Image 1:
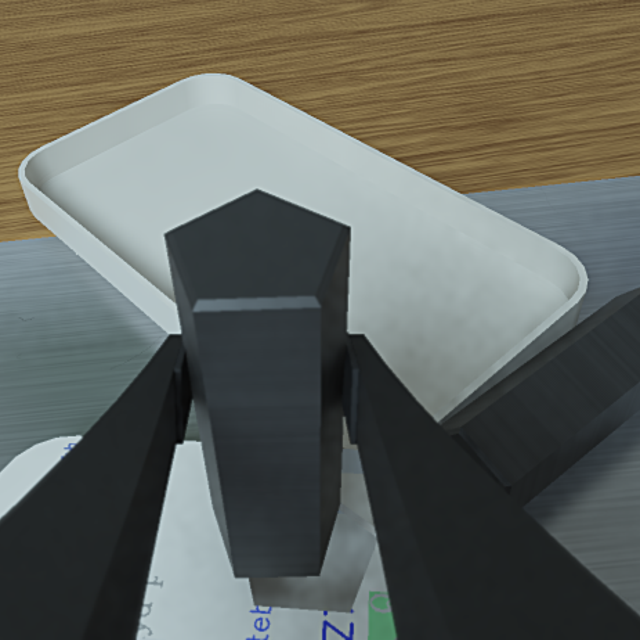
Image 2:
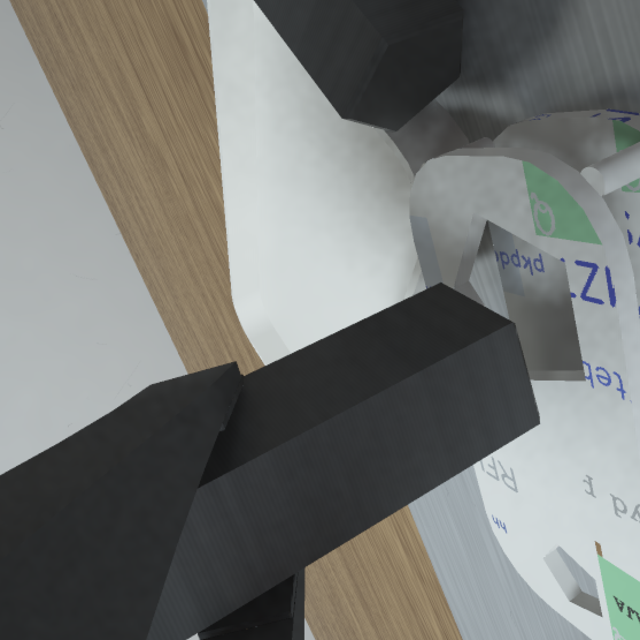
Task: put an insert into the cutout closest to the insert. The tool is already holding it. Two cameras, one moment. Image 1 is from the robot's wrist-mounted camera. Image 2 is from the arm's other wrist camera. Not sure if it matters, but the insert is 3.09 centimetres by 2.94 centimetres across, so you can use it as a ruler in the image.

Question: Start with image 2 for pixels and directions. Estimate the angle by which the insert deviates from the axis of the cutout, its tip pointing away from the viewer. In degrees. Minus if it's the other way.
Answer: 1
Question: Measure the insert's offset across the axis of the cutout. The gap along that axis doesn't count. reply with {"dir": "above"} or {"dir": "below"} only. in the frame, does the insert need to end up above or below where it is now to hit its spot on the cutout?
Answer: {"dir": "above"}
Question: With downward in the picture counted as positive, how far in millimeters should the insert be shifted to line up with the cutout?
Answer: -6 mm
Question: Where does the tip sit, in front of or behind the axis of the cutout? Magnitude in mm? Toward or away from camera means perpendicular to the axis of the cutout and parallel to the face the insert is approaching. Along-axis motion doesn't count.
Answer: 4 mm behind
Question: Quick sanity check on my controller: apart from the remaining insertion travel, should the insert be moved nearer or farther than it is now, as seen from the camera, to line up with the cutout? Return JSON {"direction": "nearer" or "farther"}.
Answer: {"direction": "nearer"}
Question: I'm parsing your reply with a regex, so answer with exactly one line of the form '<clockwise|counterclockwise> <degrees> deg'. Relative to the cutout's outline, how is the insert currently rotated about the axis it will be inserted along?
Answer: counterclockwise 6 deg
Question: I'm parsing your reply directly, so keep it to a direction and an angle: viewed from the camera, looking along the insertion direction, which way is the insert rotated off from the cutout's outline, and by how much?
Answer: counterclockwise 6°
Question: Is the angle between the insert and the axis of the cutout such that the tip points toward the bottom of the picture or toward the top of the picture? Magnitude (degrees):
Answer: 1 degree down
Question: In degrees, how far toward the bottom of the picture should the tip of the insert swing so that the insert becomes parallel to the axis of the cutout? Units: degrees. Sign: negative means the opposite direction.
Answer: -1
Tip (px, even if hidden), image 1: (276, 527)
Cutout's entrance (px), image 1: (306, 548)
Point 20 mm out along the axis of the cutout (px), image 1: (303, 504)
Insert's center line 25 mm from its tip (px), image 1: (272, 468)
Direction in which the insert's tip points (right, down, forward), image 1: [0.04, 0.70, 0.71]
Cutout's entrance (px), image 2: (514, 306)
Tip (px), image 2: (484, 358)
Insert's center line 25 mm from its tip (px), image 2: (372, 419)
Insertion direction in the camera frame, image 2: [0.84, -0.42, 0.34]
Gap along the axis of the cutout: 9 mm
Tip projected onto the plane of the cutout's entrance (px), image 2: (520, 338)
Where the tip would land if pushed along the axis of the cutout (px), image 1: (278, 545)
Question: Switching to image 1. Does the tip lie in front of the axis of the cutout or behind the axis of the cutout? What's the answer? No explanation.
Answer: Behind
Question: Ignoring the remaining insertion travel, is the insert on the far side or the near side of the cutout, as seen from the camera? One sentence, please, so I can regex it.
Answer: It is on the far side.
